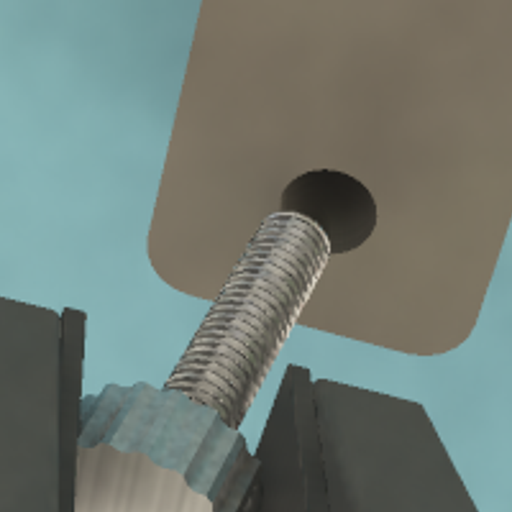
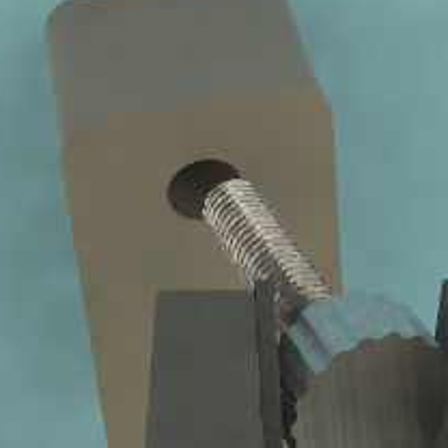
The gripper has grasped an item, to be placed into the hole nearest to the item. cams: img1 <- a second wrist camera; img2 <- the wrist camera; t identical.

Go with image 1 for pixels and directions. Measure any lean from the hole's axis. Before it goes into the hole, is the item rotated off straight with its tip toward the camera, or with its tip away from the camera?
It's rotated with its tip toward the camera.
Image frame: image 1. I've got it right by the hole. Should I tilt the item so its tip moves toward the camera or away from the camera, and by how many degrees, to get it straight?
Tip away from the camera, 7°
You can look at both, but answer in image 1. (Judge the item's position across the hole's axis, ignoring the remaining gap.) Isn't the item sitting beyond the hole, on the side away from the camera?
Yes
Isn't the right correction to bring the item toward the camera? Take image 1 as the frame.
Yes
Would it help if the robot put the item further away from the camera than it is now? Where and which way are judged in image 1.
No
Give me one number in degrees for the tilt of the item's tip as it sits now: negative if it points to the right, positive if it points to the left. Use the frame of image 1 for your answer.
-11°
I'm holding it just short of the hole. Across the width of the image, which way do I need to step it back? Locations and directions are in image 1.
To the right.
